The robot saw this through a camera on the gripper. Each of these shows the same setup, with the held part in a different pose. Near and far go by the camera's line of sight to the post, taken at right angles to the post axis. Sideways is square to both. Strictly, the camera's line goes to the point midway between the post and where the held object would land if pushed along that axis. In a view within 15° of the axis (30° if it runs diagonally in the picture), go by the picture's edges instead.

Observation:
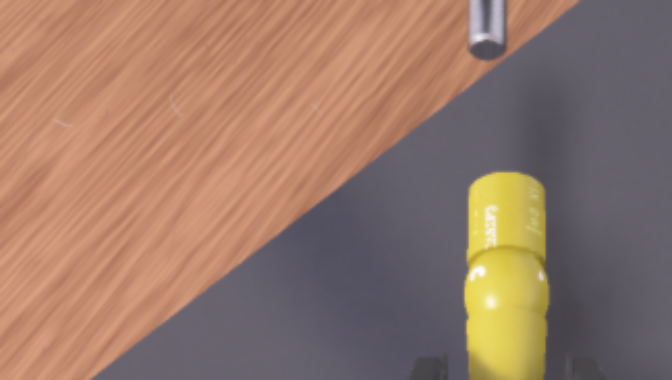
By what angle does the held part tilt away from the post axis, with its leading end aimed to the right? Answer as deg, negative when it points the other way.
0
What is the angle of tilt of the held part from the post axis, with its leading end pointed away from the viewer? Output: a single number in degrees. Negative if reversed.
0
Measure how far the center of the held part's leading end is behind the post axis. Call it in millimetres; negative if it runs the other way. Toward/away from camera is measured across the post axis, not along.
-1.4
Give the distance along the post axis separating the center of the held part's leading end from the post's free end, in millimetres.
27.4

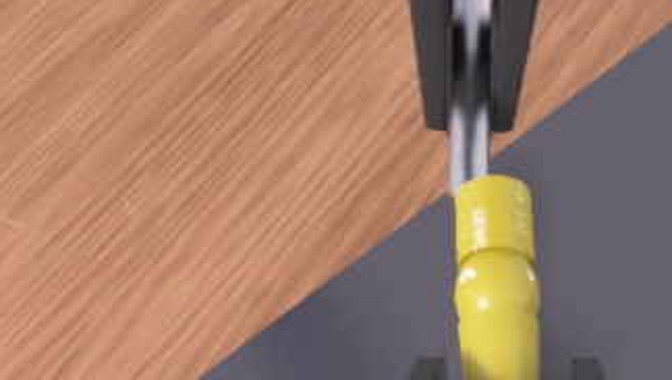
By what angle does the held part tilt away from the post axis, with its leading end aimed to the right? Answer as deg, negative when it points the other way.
-2
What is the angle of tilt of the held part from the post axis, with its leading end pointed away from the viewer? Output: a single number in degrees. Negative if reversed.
0
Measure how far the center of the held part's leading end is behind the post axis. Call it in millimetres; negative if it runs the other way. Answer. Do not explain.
-3.4
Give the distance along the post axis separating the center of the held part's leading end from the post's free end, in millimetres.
1.0

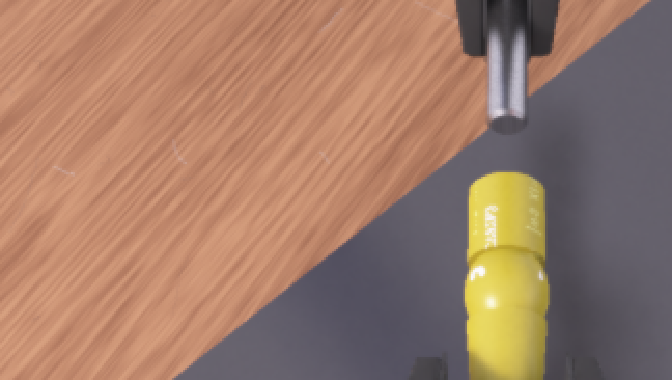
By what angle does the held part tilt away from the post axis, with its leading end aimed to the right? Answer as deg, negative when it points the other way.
0
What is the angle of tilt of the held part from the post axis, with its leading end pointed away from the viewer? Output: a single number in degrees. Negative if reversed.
0
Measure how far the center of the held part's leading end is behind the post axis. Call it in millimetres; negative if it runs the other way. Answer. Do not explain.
0.0
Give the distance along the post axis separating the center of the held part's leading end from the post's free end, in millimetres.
12.0

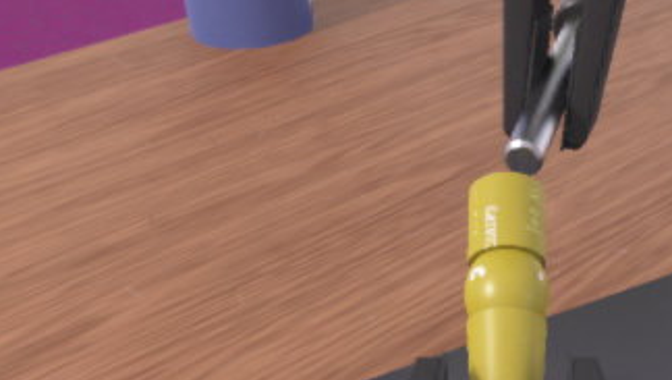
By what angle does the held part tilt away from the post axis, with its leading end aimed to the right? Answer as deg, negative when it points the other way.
-20
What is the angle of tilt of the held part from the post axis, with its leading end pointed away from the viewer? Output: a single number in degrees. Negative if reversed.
-21
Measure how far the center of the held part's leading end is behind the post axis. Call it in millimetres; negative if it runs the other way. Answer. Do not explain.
-1.2
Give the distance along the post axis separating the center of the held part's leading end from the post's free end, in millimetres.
11.2

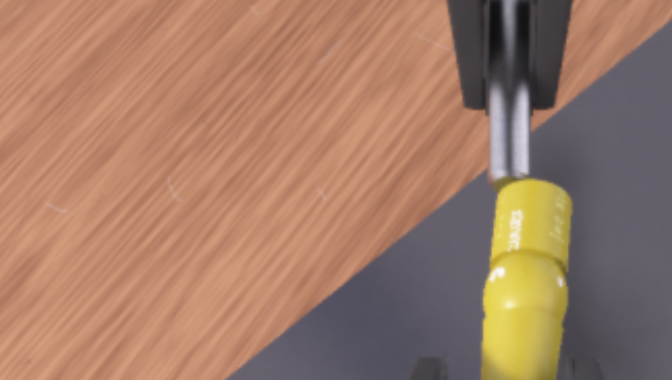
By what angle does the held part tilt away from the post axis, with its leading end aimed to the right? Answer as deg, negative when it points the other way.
5
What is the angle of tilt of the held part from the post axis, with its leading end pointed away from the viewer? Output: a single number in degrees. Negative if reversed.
4
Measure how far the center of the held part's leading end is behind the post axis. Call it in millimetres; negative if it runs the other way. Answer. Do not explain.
3.2
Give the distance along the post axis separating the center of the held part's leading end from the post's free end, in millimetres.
0.7

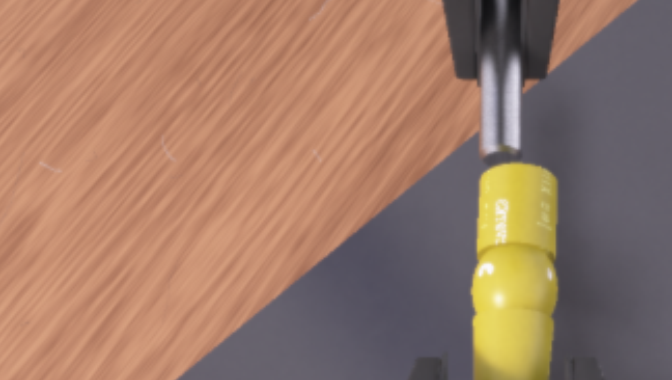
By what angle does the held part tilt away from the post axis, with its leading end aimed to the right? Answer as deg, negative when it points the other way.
2
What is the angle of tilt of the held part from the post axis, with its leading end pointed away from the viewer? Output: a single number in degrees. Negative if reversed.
-2
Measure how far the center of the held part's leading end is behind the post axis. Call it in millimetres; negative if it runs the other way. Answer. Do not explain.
-1.7
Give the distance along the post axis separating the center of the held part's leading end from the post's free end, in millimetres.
4.5

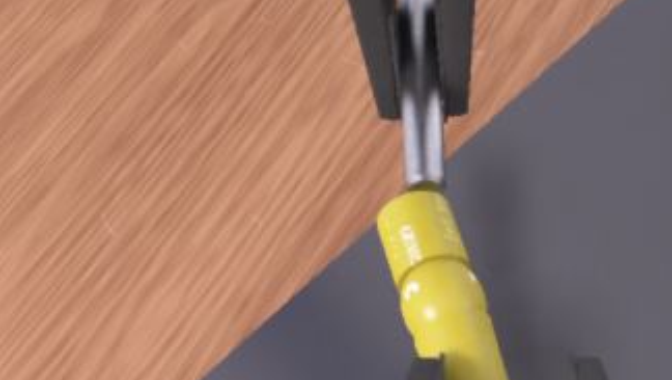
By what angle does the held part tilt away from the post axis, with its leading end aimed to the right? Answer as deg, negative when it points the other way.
-13
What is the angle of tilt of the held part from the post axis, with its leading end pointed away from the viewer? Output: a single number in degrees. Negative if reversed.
6
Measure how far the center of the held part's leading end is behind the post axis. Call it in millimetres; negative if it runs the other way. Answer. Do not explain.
1.6
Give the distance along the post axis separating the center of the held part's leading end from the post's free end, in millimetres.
3.4

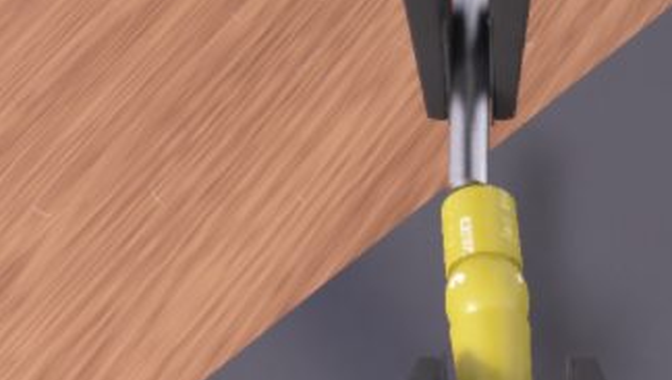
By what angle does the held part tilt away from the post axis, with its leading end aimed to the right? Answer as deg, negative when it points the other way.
-5
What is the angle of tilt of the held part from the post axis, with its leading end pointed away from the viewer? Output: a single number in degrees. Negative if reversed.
7
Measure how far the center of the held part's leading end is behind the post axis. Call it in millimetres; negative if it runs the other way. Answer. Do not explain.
-0.8
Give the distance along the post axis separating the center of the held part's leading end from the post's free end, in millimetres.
2.9
